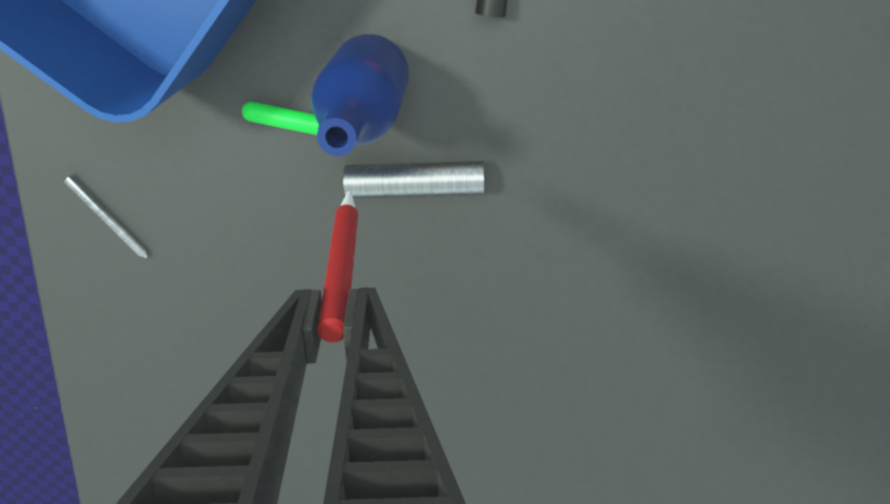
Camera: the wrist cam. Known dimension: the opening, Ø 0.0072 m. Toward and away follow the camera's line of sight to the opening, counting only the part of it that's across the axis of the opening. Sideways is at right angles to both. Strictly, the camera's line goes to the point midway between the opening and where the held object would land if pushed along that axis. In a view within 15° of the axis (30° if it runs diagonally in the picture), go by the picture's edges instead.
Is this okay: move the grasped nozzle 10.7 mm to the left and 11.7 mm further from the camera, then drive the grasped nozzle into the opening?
Not yet. That move goes the wrong way. Tilt the grasped nozzle's rear end 6 degrees to the left, pivoting on its tip. Move the grasped nozzle 10.7 mm to the left and 11.7 mm nearer to the camera. Then push it straight in.
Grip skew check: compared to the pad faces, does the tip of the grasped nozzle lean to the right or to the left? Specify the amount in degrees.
left, 2 degrees
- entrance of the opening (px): (336, 137)
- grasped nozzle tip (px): (349, 192)
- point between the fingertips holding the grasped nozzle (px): (337, 305)
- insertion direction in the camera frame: [0.04, -0.43, 0.90]
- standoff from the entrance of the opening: 8.0 mm
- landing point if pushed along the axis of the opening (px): (353, 183)
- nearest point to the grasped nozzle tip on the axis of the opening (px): (332, 145)
